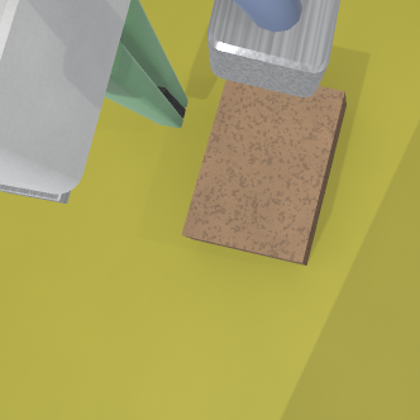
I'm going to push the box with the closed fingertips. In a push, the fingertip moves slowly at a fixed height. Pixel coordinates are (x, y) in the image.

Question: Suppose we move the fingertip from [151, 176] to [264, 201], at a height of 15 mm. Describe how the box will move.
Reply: It slides, and turns counterclockwise by about 30° (seen from above).
